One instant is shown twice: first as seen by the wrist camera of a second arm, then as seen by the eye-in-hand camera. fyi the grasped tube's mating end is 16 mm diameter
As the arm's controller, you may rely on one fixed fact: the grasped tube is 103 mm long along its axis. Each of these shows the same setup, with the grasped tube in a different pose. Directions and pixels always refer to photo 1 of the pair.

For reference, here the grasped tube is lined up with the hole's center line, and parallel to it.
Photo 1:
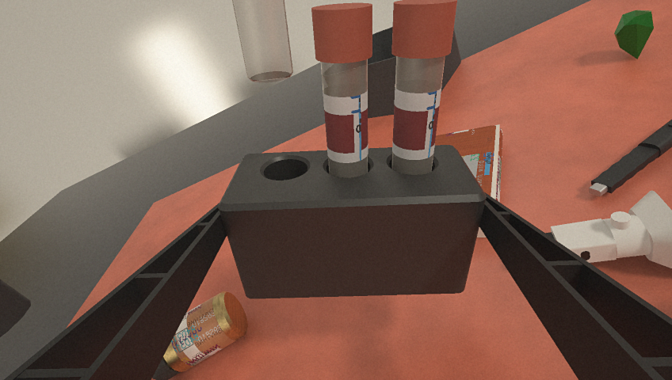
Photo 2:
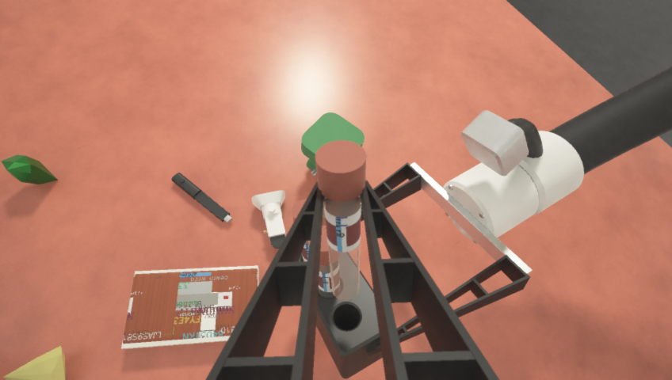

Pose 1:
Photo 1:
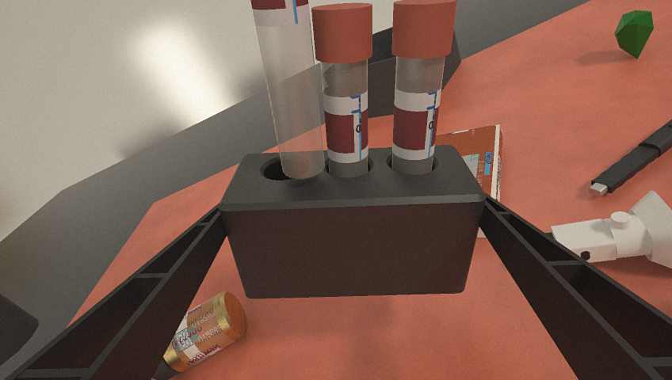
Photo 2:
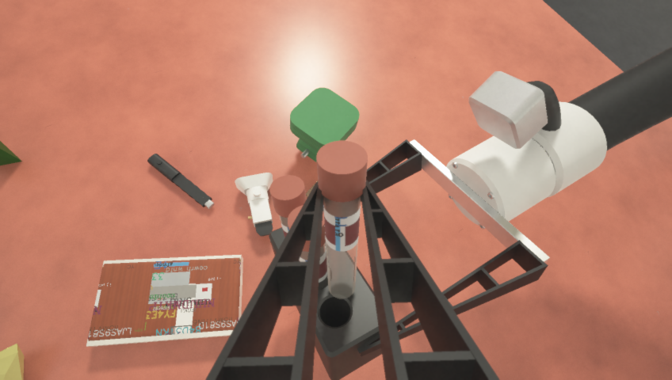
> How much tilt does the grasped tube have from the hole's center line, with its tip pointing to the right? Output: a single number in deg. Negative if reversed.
+1
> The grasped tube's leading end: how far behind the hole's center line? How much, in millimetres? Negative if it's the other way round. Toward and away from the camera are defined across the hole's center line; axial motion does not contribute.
-11
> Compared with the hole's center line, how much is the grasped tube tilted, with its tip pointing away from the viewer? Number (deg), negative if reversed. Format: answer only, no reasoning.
+1
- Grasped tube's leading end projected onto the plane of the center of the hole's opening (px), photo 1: (305, 178)

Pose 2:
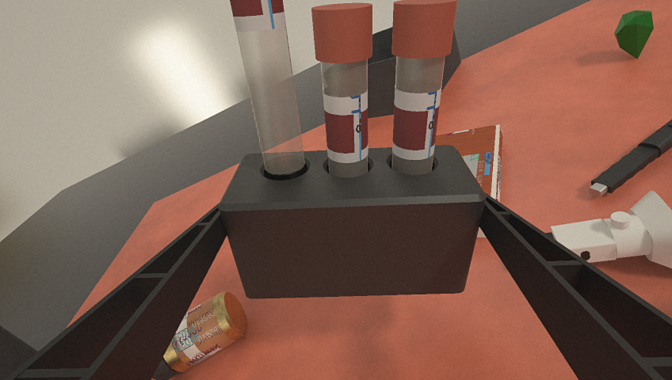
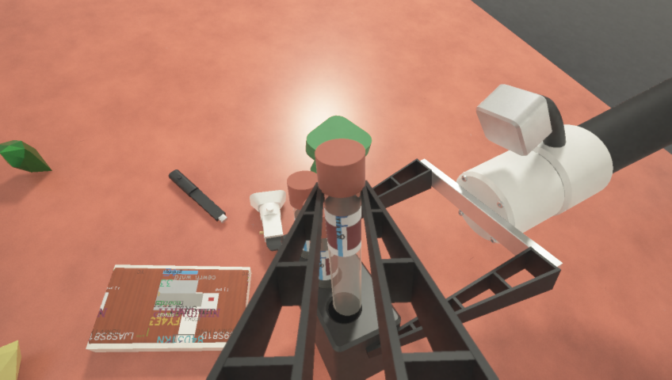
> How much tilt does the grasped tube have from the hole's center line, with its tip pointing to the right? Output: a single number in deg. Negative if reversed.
+1
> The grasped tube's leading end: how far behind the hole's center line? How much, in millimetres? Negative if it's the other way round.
-2
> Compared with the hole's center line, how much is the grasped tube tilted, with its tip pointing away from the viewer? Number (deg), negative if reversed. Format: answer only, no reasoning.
-2
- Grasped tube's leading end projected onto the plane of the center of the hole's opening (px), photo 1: (285, 170)

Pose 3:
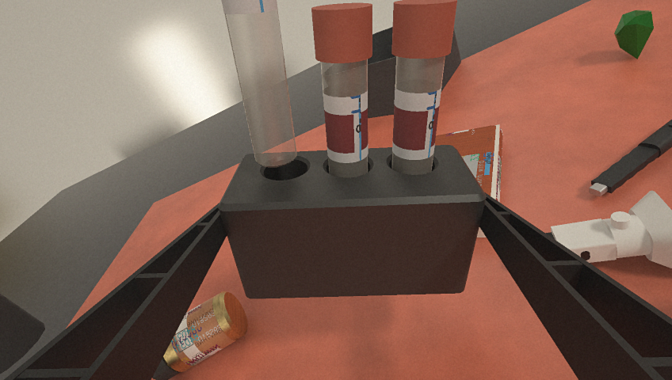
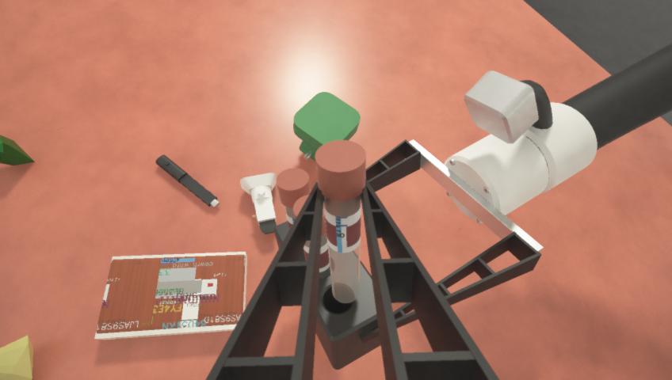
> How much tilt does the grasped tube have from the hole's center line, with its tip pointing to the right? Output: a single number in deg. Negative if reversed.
0
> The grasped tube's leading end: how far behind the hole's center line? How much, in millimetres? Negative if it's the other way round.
-4
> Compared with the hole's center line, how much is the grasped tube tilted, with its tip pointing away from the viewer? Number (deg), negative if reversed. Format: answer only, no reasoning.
0
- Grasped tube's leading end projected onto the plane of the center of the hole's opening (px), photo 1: (279, 173)

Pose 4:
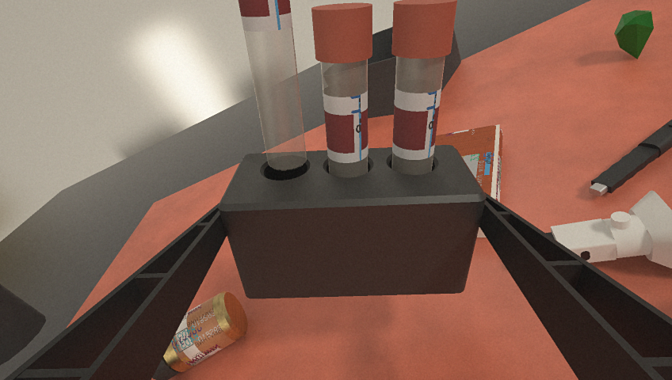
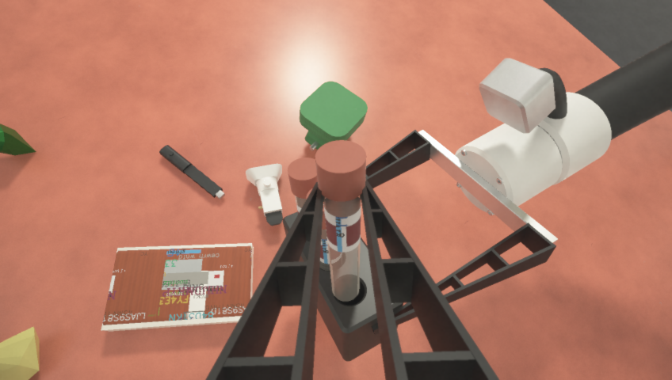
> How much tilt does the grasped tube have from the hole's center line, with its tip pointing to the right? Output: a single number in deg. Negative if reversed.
0
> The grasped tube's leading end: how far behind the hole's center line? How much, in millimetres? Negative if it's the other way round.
+2
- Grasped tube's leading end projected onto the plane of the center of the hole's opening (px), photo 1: (288, 164)

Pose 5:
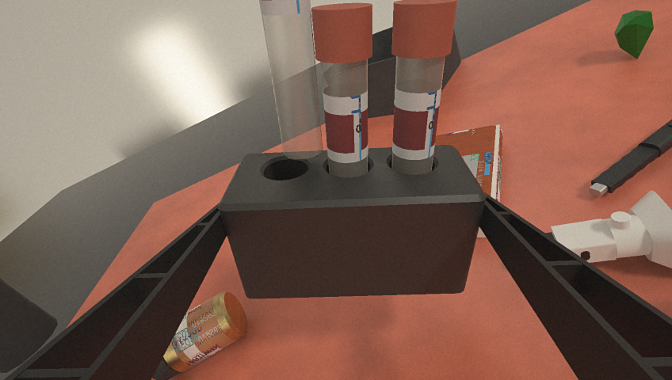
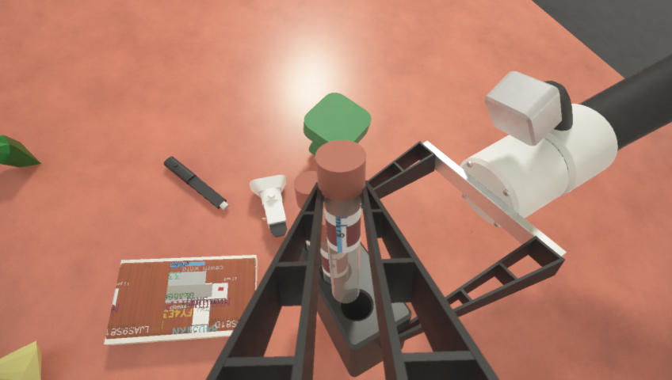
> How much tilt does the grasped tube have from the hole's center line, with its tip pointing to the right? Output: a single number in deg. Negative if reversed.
0
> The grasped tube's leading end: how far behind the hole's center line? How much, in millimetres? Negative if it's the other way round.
+1
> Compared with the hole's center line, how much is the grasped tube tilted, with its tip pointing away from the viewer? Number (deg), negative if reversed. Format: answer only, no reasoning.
0
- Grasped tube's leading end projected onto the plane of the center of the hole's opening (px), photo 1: (304, 163)
